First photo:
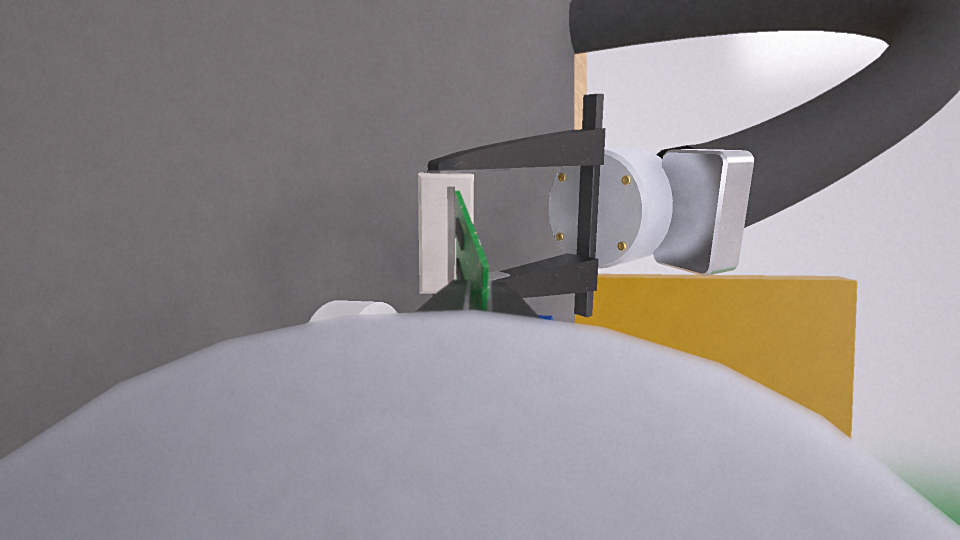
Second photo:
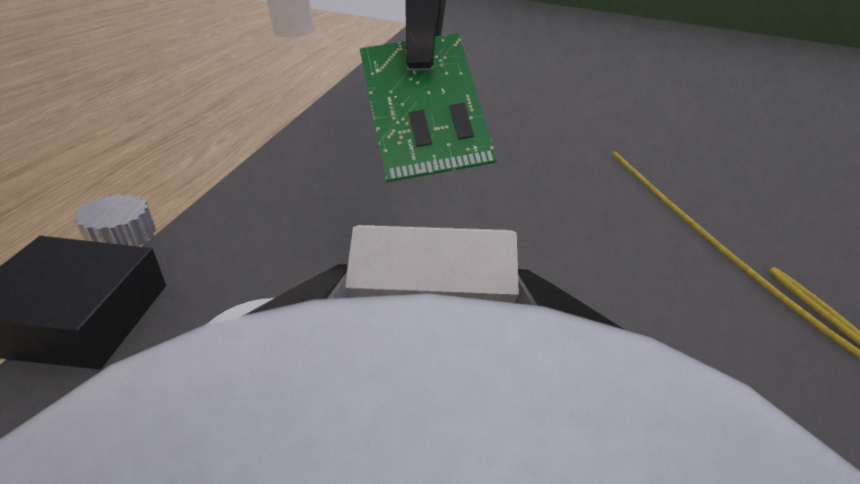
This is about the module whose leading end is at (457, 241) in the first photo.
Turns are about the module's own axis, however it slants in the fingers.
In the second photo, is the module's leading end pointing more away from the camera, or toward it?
Toward
